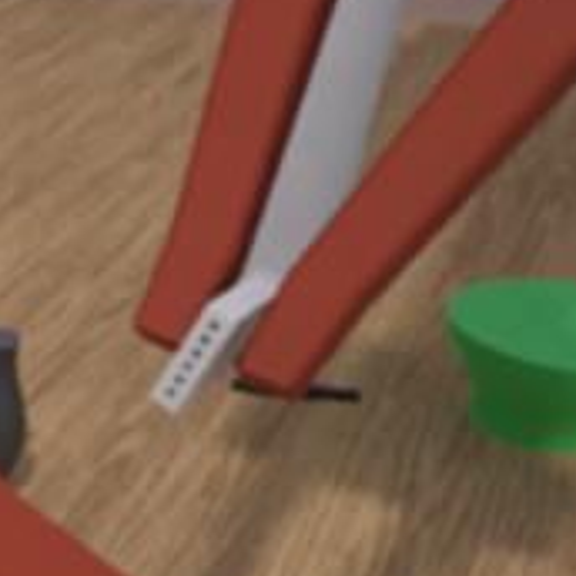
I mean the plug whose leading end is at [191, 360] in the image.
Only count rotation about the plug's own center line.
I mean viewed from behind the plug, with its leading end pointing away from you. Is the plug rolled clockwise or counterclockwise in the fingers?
Counterclockwise
